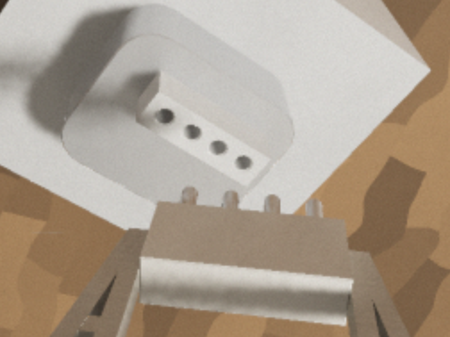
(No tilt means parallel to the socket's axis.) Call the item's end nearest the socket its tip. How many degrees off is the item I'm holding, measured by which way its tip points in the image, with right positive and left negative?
7°

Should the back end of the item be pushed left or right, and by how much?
Right, 7°

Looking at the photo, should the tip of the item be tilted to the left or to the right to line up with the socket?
To the left.

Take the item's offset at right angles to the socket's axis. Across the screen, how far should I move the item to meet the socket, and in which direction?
9.2 mm to the left

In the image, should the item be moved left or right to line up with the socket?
Left

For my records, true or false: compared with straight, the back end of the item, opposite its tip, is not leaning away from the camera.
True

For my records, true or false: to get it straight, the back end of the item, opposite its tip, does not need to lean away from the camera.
False

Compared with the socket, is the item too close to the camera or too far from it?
Too close

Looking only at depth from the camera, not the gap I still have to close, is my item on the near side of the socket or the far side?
It's on the near side.

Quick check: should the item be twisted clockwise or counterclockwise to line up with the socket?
clockwise
